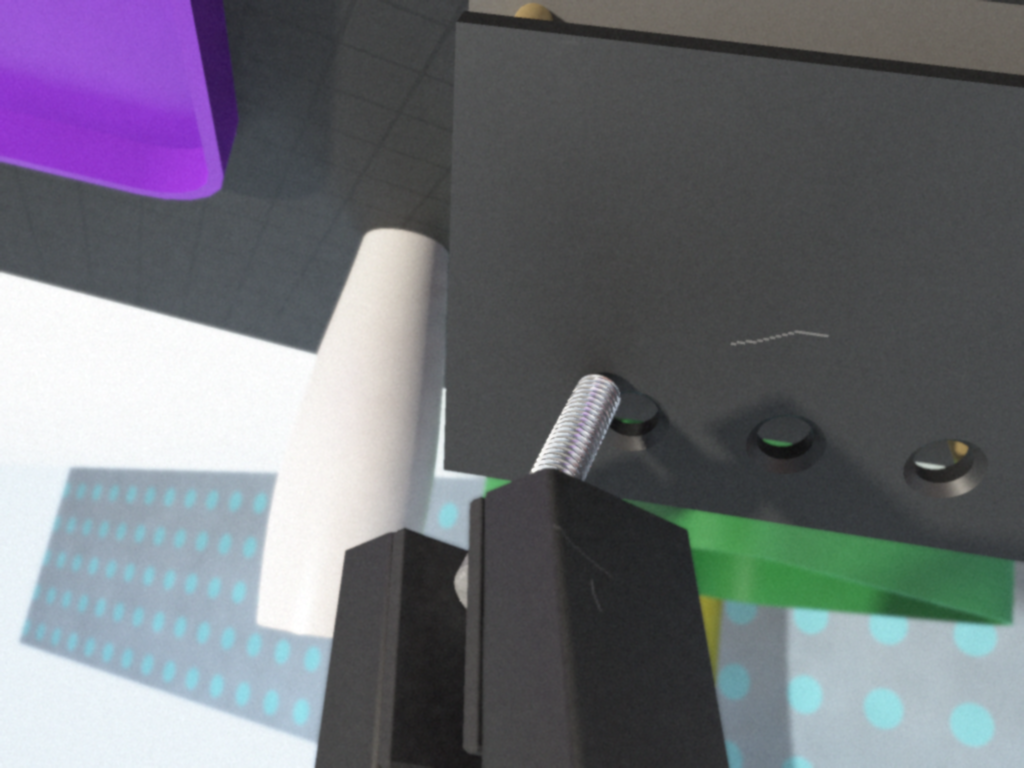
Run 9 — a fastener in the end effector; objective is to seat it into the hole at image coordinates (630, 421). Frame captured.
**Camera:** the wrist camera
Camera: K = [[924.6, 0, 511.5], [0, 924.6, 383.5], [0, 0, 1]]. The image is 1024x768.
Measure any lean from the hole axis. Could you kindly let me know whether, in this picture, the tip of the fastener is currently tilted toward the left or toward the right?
The tip is tilted toward the right.

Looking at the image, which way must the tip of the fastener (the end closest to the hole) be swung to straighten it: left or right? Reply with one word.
left

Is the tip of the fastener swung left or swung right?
It's swung right.

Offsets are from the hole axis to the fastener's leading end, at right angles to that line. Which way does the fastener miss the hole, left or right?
left

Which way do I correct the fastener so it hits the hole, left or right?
right

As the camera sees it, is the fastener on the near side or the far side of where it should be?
the near side

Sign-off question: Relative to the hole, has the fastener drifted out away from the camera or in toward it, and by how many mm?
In toward the camera, 5 mm

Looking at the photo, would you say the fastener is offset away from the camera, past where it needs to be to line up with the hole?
No
